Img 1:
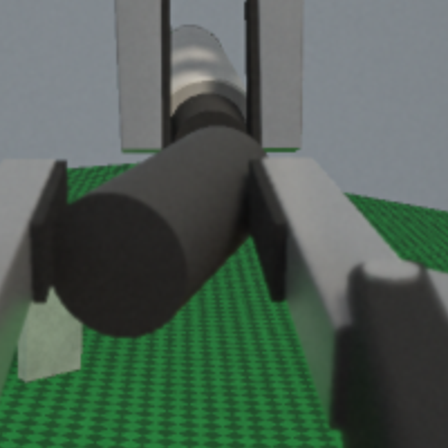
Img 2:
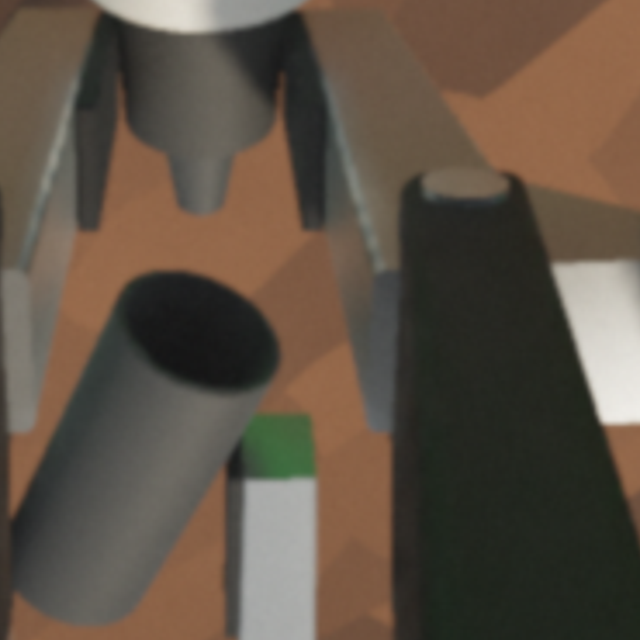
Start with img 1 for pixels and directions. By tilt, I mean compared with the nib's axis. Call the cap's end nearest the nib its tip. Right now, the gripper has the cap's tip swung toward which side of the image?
Right
